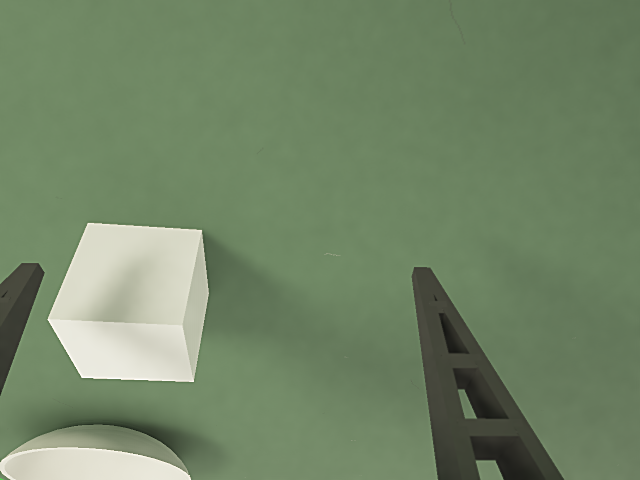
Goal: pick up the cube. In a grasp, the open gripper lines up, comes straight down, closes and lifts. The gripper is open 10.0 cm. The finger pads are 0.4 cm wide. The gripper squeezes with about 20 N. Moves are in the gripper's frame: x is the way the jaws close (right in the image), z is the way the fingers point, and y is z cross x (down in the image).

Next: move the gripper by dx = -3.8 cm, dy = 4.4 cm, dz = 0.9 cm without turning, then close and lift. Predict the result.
It's held firmly, and lifts cleanly.

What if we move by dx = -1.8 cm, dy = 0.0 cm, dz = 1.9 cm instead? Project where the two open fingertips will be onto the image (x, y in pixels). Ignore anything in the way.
(1, 216) and (342, 221)

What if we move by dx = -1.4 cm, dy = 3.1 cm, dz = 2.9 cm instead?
(67, 257) and (348, 260)

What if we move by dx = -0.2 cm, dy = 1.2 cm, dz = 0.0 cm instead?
(51, 293) and (399, 296)
